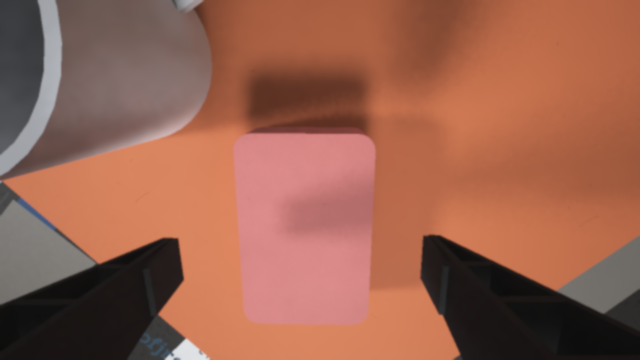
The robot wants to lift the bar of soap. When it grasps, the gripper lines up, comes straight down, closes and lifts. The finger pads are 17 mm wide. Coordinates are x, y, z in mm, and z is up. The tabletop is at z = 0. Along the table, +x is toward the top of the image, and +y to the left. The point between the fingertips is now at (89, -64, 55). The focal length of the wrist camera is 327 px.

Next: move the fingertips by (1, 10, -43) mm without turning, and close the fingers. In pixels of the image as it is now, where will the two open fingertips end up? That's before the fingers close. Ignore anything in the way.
(200, 214) and (376, 212)

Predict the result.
It's held firmly, and lifts cleanly.

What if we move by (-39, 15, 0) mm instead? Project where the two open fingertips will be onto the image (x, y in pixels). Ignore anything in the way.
(153, 347) and (373, 347)

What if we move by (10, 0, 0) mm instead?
(178, 232) and (423, 229)
